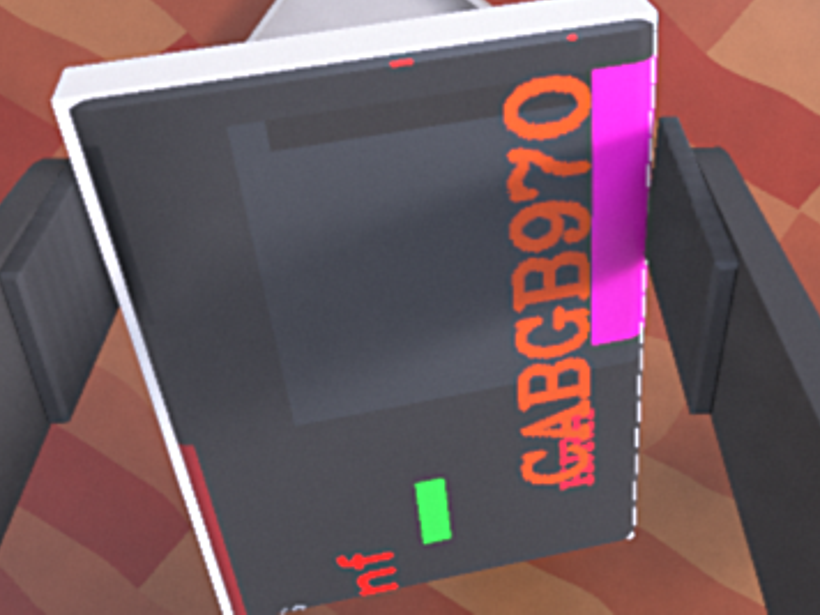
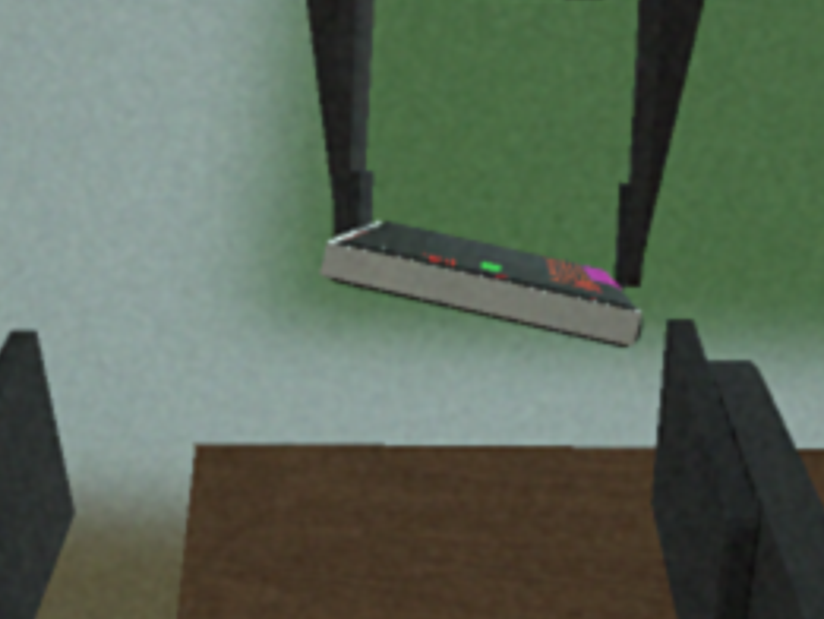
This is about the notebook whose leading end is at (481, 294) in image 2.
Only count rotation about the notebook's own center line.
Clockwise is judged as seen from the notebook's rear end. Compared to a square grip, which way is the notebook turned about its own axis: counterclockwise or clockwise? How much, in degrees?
counterclockwise, 10°

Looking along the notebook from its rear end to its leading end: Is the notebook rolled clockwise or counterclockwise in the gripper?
counterclockwise

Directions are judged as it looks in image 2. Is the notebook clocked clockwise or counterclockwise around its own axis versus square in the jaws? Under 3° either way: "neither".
clockwise

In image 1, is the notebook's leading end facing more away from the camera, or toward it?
away

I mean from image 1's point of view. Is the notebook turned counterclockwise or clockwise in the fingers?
counterclockwise
